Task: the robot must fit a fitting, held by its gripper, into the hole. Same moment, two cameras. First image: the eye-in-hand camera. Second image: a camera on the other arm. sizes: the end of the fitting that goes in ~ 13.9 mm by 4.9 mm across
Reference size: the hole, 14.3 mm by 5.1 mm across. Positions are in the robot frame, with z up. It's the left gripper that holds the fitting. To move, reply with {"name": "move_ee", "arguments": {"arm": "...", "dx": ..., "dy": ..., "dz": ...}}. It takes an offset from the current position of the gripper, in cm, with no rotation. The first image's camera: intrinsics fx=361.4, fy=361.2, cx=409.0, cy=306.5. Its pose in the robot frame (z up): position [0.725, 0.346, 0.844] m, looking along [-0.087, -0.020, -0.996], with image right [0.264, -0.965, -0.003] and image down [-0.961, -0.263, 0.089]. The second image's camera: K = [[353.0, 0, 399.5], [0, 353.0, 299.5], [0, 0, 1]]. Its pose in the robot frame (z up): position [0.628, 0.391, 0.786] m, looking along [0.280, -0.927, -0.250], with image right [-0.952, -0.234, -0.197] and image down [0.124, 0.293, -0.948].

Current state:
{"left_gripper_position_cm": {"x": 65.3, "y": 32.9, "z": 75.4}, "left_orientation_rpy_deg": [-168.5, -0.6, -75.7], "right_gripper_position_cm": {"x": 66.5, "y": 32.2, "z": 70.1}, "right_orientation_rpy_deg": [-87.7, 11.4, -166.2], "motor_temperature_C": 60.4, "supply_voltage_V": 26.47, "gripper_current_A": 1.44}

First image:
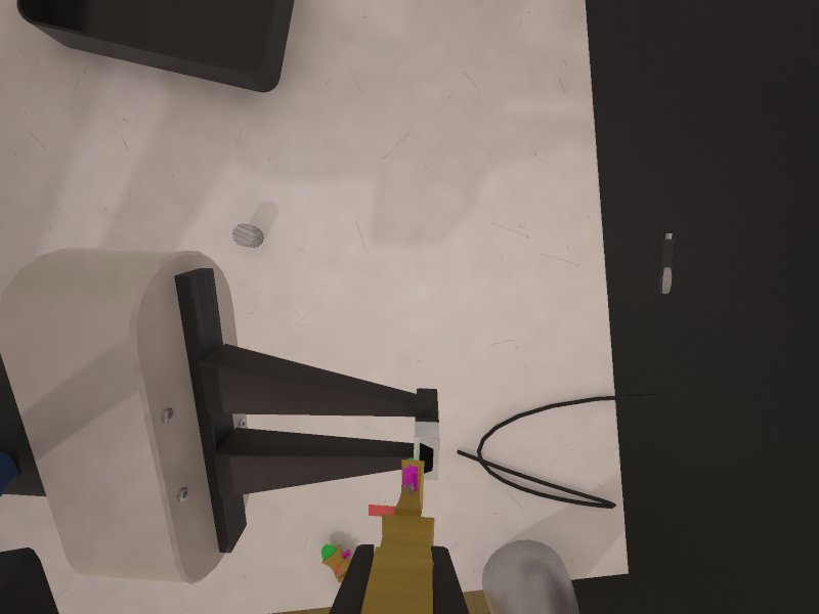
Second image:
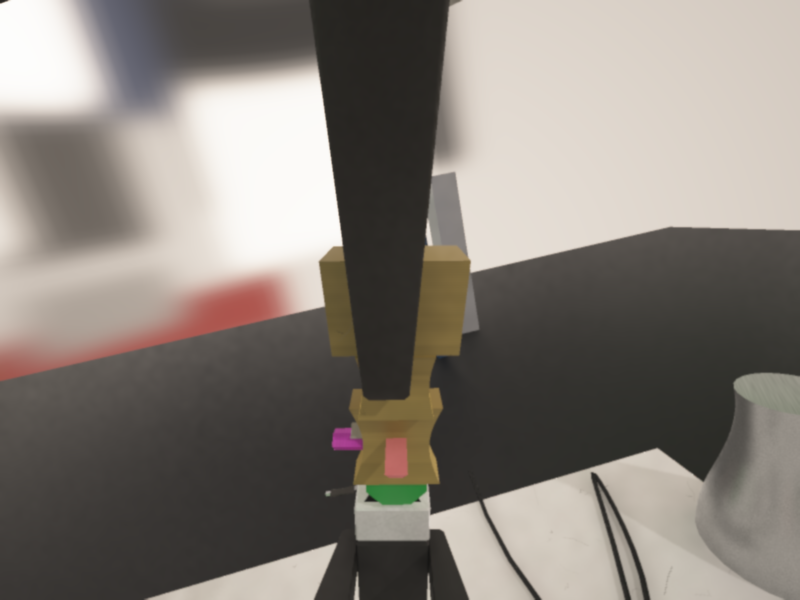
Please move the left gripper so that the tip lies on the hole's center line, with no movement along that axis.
{"name": "move_ee", "arguments": {"arm": "left", "dx": 0.2, "dy": -0.4, "dz": 0.0}}

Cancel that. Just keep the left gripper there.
{"name": "move_ee", "arguments": {"arm": "left", "dx": 0.0, "dy": 0.0, "dz": 0.0}}

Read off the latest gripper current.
1.44 A
